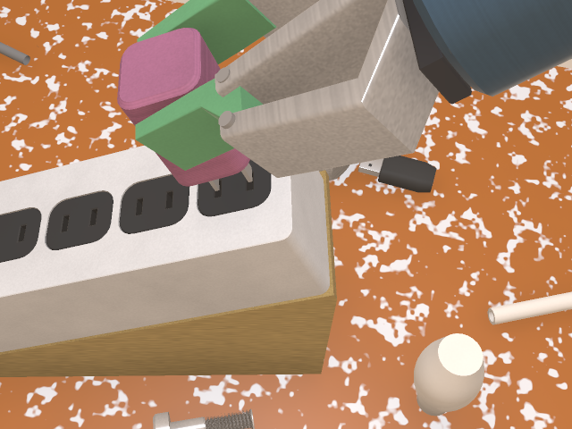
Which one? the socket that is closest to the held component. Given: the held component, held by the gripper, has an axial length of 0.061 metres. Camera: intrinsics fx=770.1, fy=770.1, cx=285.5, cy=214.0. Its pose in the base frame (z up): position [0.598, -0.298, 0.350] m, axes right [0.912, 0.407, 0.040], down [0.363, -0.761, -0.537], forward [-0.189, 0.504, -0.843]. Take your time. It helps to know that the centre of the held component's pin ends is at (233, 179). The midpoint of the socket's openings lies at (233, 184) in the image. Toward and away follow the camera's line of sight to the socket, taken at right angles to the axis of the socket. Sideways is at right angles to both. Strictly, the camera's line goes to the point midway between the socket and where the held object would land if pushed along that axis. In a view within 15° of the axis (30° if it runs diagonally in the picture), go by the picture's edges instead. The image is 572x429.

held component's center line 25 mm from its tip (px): (205, 137)
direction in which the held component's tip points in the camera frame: [0.32, 0.53, 0.79]
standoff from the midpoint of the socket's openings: 6 mm
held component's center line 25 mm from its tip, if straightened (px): (204, 139)
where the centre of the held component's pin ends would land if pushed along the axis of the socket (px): (239, 188)
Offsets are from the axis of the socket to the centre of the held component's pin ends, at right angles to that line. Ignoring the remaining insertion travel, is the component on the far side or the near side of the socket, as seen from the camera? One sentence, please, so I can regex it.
It is on the near side.
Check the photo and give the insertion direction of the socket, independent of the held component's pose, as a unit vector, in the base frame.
[0.34, 0.16, -0.93]
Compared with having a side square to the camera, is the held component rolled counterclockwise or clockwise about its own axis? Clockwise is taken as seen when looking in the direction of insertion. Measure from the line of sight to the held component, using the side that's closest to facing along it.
clockwise
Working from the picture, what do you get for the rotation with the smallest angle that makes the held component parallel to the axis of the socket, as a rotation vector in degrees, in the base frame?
[2, 0, 1]
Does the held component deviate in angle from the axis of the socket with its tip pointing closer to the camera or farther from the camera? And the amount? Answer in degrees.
1° closer
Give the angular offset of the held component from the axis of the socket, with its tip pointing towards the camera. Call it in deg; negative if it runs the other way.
1
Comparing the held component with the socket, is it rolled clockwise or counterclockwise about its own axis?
counterclockwise
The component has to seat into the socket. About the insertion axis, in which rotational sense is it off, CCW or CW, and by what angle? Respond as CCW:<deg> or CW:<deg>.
CCW:3
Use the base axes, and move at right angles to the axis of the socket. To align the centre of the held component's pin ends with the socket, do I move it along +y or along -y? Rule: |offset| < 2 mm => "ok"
ok
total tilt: 2°
